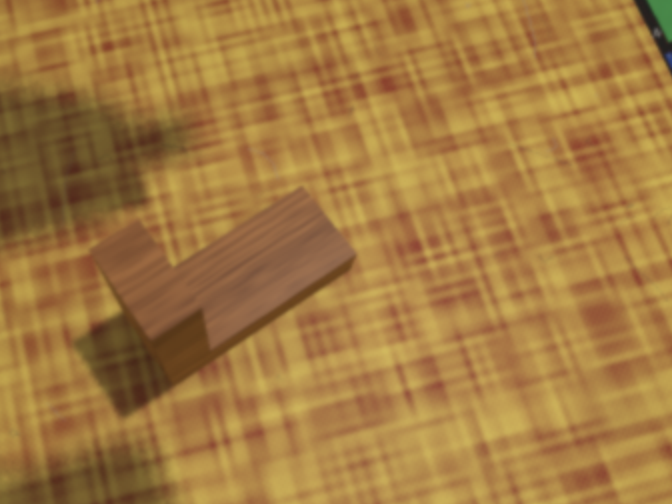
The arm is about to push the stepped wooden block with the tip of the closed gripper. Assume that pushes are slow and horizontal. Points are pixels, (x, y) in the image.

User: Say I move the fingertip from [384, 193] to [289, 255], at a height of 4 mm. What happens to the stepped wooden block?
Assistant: It slides along with almost no turn.
